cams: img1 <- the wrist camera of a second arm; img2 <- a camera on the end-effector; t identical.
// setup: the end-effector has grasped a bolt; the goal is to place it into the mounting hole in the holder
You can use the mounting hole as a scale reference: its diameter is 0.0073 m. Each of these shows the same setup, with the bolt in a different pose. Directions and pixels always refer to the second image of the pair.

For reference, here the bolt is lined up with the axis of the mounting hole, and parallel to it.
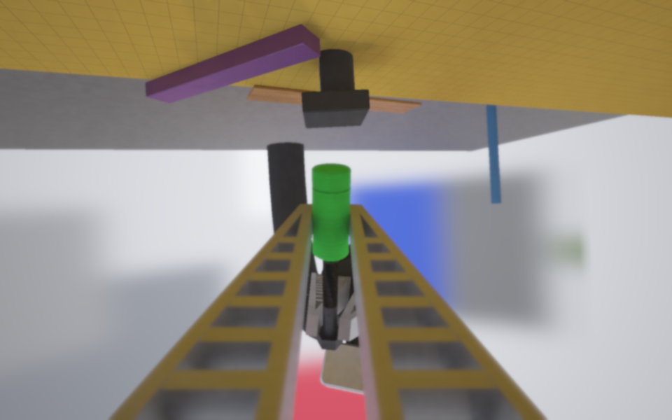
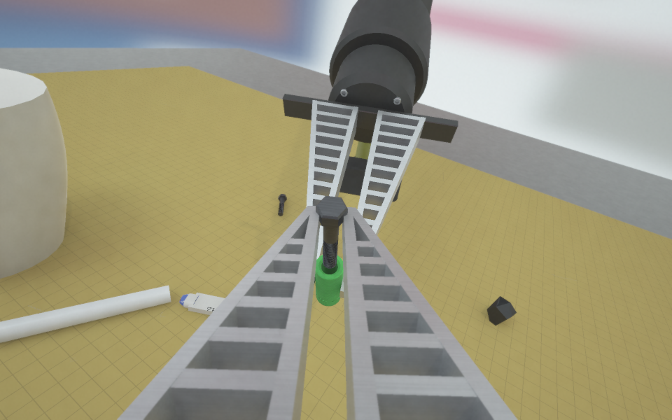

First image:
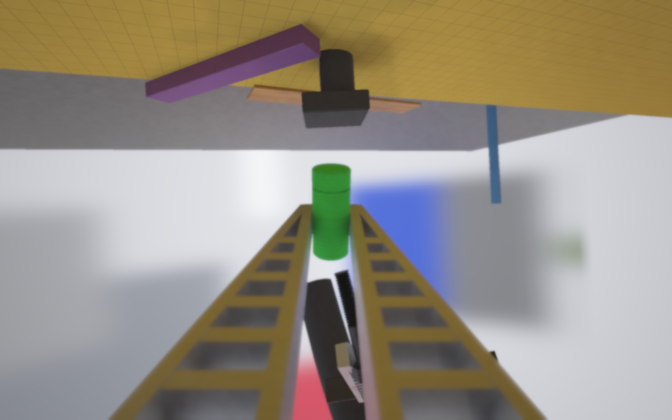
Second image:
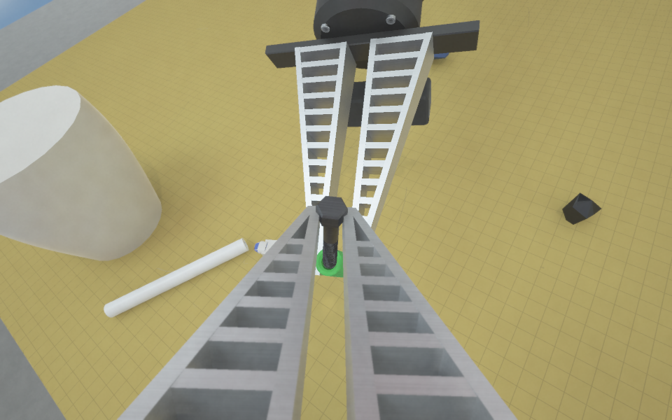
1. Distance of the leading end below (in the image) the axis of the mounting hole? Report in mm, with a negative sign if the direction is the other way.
0

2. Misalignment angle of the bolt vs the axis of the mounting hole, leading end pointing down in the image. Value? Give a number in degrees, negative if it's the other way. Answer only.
28

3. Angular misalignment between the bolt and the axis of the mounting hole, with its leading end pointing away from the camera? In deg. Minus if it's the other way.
15
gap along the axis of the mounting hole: 8 mm

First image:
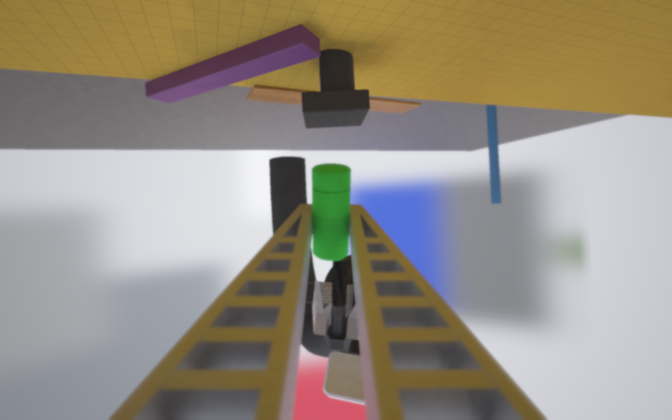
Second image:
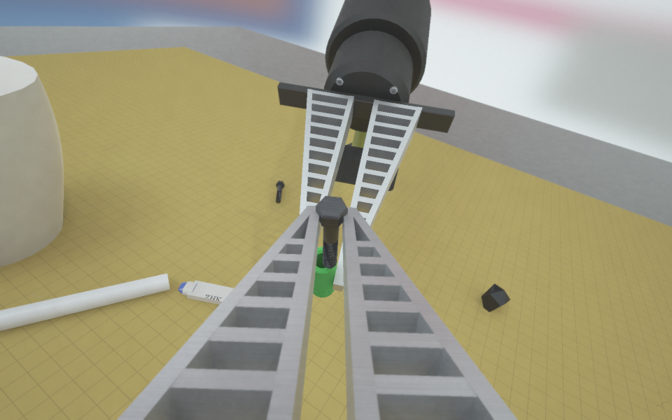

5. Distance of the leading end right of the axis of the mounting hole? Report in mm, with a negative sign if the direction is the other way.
3

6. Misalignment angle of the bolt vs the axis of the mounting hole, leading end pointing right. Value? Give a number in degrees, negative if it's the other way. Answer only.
0

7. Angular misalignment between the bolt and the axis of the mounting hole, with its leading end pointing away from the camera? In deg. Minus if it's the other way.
-3
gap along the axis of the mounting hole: 3 mm
